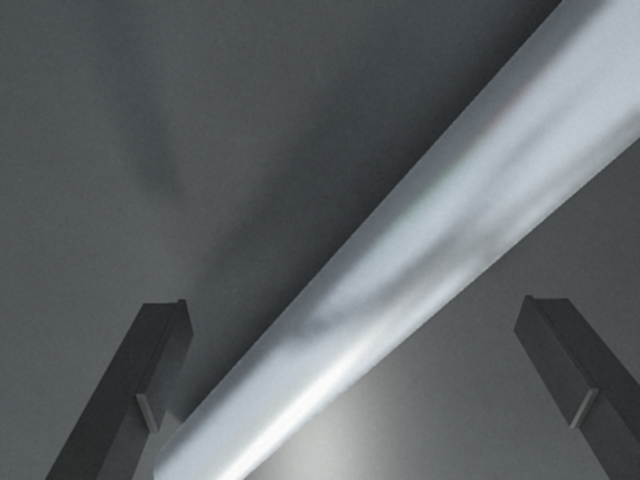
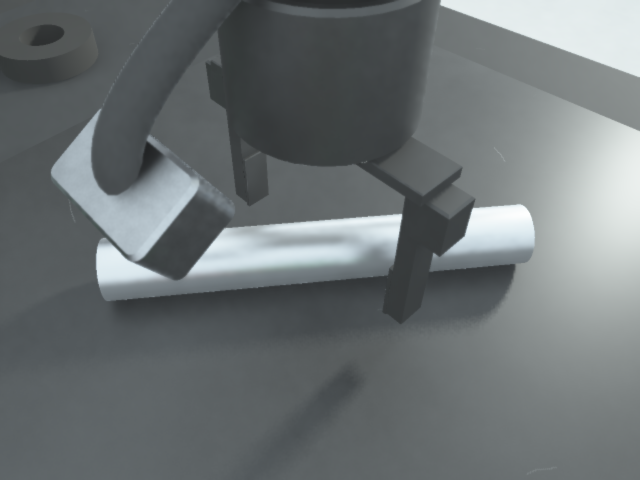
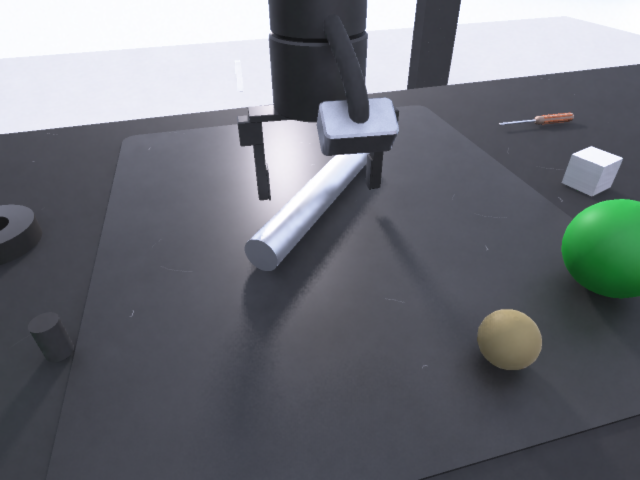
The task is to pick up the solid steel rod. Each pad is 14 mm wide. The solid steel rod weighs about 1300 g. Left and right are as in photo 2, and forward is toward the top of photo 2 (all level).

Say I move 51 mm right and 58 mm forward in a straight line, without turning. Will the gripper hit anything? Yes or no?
Yes
